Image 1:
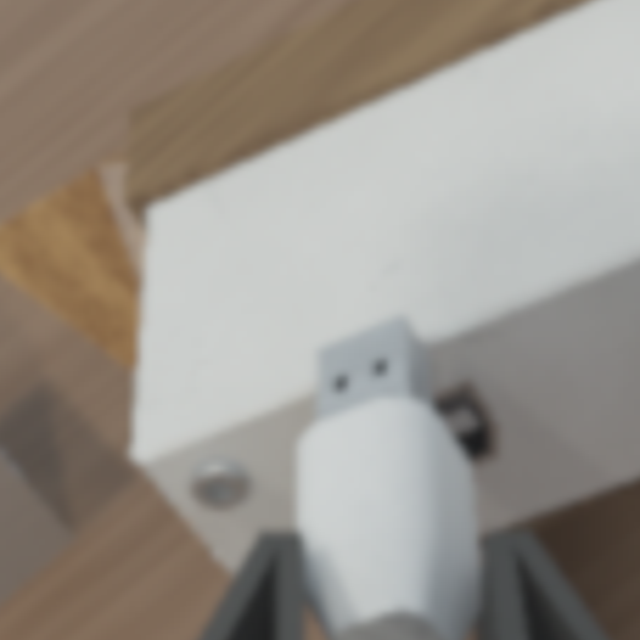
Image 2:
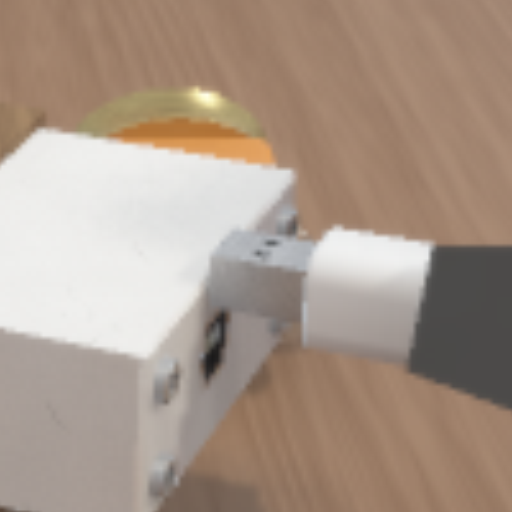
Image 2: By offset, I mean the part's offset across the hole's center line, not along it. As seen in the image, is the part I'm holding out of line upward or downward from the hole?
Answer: upward
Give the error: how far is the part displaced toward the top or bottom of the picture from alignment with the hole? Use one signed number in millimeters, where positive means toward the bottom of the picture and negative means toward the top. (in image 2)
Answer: -8.9 mm
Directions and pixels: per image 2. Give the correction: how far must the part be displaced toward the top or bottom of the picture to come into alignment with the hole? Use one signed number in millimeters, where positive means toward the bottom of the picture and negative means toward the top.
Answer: +8.9 mm
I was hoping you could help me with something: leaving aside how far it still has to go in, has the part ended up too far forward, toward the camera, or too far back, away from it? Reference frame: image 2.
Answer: forward
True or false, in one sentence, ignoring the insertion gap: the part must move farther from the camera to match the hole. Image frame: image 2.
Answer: True, it must move farther from the camera.
